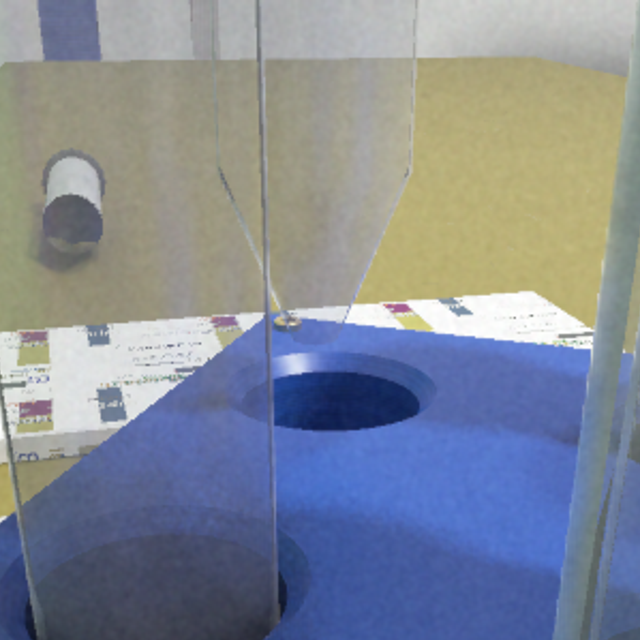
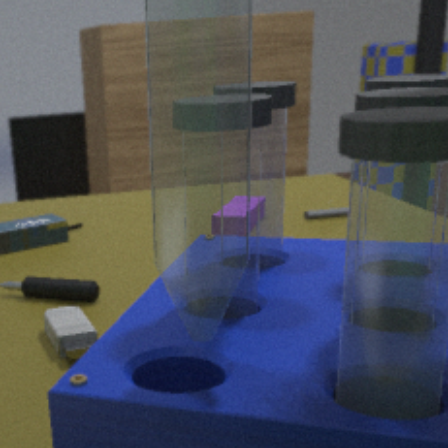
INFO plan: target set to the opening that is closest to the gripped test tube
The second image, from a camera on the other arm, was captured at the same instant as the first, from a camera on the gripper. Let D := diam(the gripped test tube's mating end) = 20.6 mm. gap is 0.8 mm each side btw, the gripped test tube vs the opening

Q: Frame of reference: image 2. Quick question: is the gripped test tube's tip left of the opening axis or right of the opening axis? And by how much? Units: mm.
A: Right, 5.6 mm
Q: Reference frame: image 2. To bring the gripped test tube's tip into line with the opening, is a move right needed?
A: No
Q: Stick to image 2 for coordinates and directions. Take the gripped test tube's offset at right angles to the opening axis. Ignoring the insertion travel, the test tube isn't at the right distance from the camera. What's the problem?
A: It's too close to the camera.
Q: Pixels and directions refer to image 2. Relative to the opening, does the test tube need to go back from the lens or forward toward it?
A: Back from the lens, 1.5 mm.
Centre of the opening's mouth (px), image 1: [330, 387]
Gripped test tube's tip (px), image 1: [314, 337]
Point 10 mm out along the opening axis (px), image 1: [330, 308]
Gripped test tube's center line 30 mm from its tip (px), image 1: [314, 49]
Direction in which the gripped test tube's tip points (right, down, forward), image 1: [-0.01, 0.88, 0.47]
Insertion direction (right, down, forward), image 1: [0.00, 0.88, 0.48]
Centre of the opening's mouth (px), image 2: [178, 368]
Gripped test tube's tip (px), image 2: [202, 337]
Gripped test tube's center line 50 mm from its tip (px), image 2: [199, 110]
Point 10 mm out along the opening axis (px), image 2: [177, 328]
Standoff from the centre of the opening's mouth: 8.3 mm
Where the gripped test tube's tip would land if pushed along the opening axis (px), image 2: [202, 370]
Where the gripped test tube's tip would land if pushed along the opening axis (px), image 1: [315, 405]
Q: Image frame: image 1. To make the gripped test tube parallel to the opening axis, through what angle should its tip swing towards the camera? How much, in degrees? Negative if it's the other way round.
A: 0
